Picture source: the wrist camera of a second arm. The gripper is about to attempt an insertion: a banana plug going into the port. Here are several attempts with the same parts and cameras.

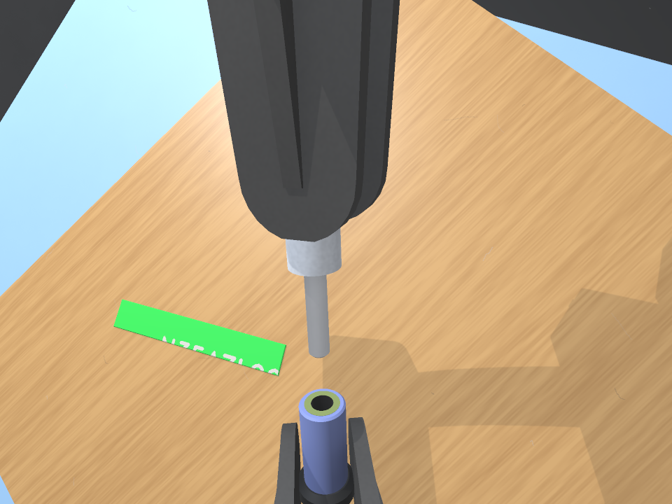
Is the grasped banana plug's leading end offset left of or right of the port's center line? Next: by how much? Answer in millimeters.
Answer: 0 mm
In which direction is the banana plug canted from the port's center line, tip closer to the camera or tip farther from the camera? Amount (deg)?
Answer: 0 deg
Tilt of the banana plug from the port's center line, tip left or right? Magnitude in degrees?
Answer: 0 deg
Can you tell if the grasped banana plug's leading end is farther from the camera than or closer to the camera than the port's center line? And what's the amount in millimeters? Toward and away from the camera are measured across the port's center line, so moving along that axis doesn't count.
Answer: 0 mm
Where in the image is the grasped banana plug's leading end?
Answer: (319, 353)
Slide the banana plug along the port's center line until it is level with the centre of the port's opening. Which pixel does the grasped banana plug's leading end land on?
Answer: (322, 403)
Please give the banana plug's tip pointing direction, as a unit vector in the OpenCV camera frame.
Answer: [0.03, 0.94, 0.34]

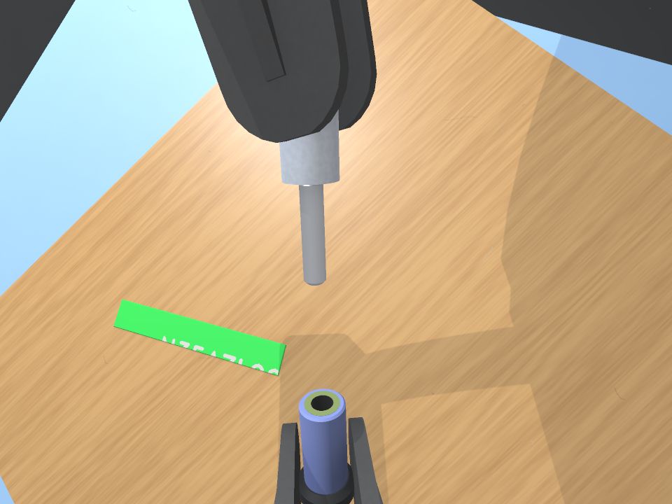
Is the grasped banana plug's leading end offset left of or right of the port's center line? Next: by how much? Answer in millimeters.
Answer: 0 mm
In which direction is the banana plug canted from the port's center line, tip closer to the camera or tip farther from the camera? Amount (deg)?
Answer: 1 deg closer
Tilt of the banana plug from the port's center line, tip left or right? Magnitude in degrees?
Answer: 1 deg left
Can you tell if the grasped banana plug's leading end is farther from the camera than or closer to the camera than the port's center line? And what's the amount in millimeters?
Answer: 0 mm
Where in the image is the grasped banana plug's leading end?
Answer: (315, 282)
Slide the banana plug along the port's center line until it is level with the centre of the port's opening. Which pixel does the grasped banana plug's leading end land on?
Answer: (321, 403)
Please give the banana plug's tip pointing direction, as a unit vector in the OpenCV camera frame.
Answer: [0.02, 0.95, 0.32]

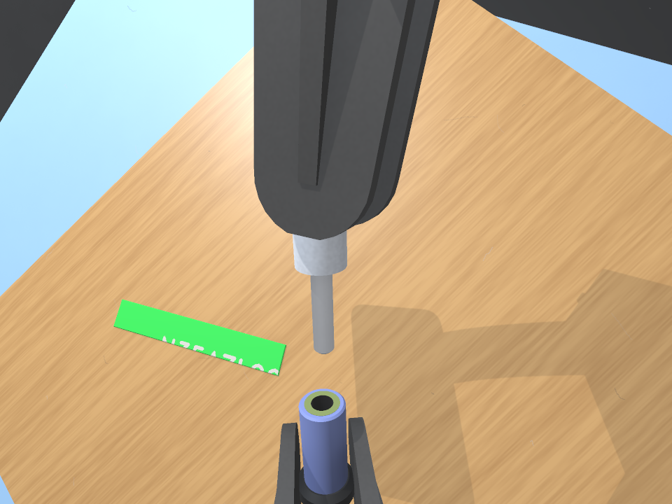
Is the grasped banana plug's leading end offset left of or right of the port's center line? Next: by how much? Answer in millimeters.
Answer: 1 mm right
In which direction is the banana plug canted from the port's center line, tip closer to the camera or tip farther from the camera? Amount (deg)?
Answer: 1 deg farther
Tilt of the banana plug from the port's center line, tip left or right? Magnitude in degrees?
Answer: 1 deg left
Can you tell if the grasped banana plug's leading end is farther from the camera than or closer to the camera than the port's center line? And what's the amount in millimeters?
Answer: 2 mm farther
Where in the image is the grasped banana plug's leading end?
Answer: (324, 350)
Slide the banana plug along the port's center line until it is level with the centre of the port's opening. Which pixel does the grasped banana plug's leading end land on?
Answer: (326, 395)
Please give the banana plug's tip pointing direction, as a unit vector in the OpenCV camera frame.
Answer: [0.02, 0.94, 0.35]

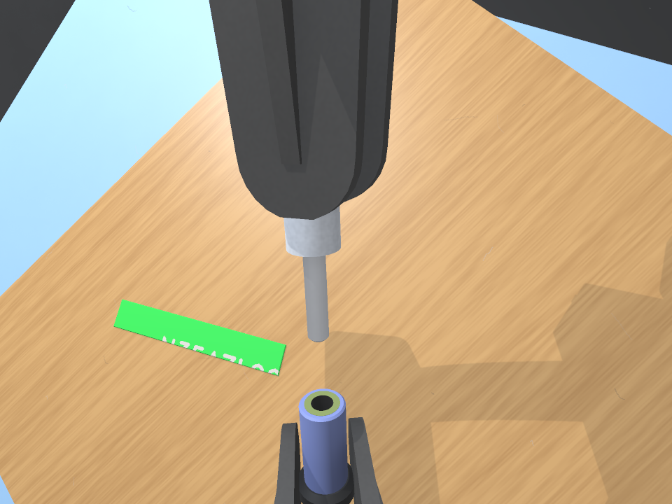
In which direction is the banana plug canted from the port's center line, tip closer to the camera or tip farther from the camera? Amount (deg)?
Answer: 0 deg
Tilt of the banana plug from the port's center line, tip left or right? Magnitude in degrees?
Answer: 0 deg
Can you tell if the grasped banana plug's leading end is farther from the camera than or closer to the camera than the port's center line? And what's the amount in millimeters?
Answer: 0 mm
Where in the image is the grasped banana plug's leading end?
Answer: (318, 338)
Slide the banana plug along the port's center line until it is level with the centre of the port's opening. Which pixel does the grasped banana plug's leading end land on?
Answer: (322, 402)
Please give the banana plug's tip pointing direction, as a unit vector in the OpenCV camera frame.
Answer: [0.03, 0.94, 0.34]

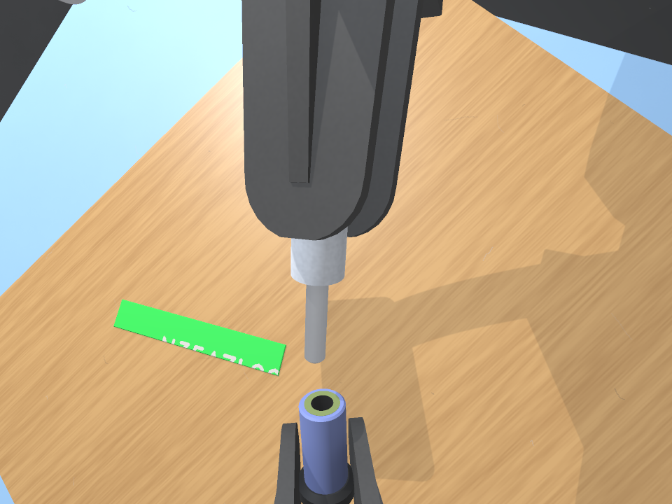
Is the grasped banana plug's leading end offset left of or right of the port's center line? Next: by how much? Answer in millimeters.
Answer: 1 mm left
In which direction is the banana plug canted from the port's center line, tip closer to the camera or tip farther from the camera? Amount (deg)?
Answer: 2 deg farther
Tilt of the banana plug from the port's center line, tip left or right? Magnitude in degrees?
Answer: 5 deg left
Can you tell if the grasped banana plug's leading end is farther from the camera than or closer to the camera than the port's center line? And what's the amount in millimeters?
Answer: 0 mm
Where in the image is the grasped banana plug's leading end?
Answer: (314, 358)
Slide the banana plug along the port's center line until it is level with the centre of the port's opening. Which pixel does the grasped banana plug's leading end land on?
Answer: (317, 401)
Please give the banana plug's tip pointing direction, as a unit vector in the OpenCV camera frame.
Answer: [-0.05, 0.93, 0.37]

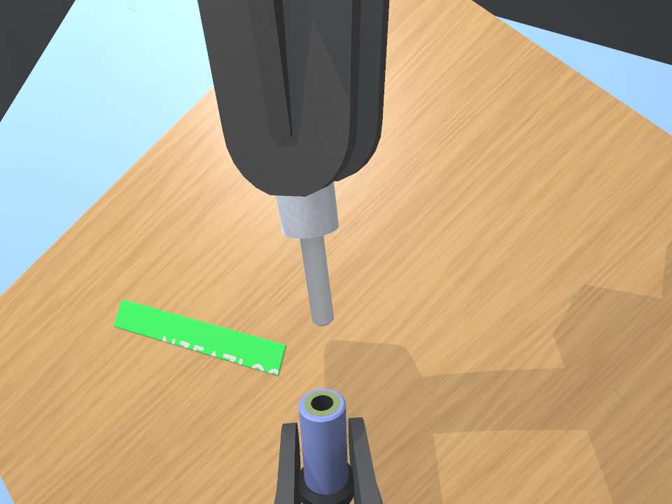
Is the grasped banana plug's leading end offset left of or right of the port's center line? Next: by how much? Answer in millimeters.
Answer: 1 mm right
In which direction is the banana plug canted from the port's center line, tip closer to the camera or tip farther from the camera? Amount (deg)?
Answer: 2 deg farther
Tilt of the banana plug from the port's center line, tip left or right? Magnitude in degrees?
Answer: 4 deg right
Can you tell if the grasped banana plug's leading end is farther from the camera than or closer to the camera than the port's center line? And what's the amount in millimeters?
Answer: 1 mm closer
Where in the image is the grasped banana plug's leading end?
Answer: (323, 321)
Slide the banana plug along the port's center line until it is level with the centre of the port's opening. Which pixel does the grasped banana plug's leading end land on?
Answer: (327, 405)
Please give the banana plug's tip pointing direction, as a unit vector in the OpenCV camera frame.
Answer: [0.11, 0.92, 0.37]

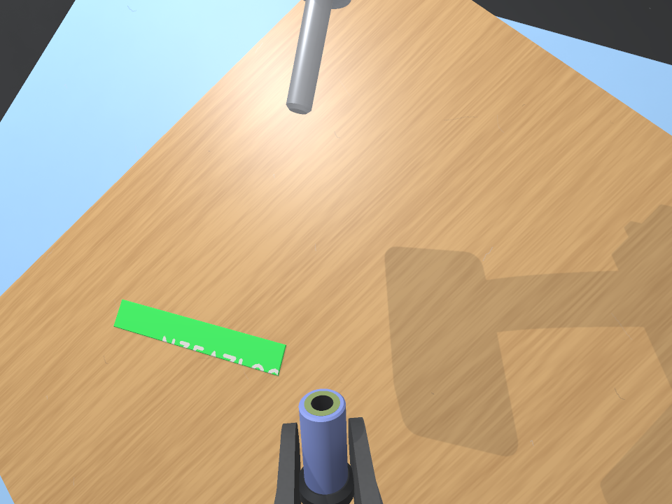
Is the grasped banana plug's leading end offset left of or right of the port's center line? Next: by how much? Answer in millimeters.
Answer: 1 mm left
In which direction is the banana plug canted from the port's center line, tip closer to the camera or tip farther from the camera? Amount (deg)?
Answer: 14 deg closer
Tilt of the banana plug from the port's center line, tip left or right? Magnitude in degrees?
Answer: 15 deg left
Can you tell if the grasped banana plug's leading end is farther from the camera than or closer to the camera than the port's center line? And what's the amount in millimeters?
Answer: 1 mm farther
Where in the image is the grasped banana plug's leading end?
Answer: (298, 111)
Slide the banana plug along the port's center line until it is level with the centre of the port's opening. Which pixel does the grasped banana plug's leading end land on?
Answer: (315, 401)
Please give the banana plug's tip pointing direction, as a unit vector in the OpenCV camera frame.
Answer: [-0.20, 0.98, 0.08]

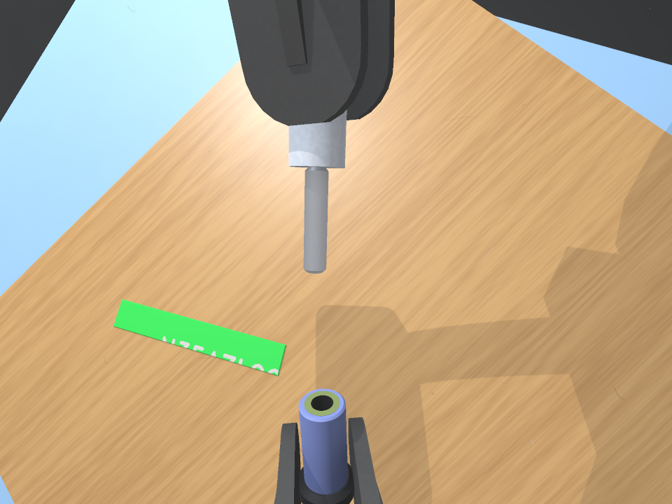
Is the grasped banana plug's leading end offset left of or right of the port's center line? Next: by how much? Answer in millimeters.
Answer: 0 mm
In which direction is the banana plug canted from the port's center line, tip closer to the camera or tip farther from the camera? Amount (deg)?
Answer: 9 deg closer
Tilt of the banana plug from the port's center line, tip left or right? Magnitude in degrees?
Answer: 4 deg left
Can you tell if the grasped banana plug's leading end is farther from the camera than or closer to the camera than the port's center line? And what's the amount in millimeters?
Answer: 0 mm
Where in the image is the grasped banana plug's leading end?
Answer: (314, 271)
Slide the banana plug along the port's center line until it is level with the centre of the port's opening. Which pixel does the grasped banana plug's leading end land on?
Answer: (322, 402)
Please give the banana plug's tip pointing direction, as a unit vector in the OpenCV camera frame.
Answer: [-0.03, 0.98, 0.18]
